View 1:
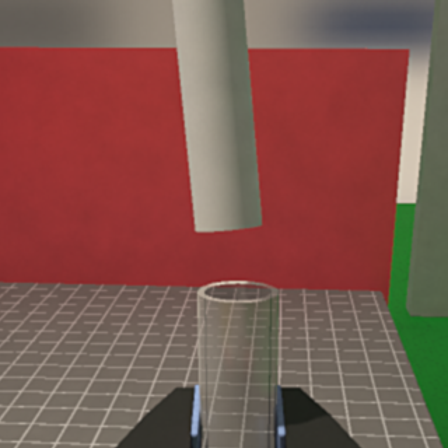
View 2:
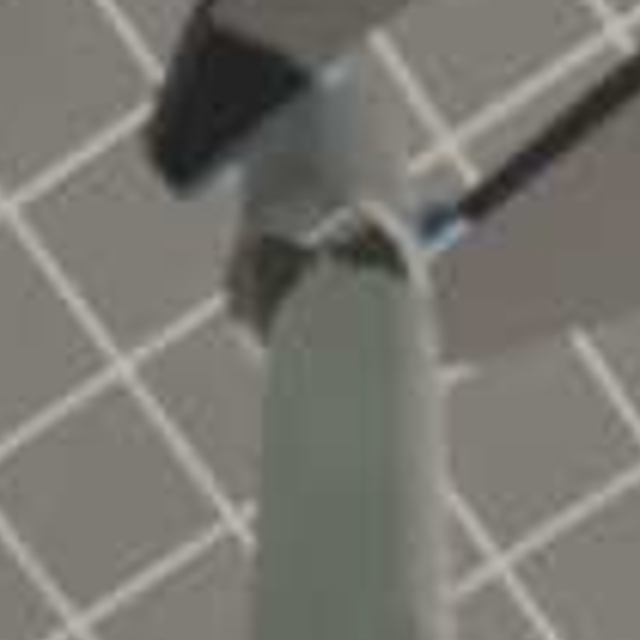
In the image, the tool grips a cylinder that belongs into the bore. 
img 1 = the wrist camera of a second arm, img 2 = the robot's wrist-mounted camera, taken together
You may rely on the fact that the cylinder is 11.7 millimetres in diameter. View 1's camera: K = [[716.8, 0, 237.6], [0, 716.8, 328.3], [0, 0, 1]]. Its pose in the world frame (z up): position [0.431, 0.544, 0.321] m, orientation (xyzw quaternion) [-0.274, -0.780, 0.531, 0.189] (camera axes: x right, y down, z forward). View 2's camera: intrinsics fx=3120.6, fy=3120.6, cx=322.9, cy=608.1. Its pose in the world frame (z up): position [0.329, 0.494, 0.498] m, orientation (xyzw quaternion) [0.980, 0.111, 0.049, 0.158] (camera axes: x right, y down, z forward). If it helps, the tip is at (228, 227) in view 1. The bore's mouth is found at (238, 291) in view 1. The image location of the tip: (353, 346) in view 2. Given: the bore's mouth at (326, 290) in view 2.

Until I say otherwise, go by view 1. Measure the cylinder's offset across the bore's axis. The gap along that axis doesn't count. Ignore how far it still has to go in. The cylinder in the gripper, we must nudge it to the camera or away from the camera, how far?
Away from the camera, 0.8 mm.

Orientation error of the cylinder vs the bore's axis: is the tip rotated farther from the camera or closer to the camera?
Closer

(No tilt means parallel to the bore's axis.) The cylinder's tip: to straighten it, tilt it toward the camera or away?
Away, by 6°.

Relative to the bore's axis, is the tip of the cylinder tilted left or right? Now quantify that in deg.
Right, 5 degrees
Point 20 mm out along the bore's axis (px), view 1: (238, 179)
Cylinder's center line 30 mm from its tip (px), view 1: (212, 46)
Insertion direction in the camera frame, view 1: [0.00, 0.95, 0.31]
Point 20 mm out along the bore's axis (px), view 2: (331, 370)
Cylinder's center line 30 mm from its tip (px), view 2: (351, 551)
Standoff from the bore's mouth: 11.7 mm
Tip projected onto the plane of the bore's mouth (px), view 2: (349, 300)
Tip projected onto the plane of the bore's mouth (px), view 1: (229, 292)
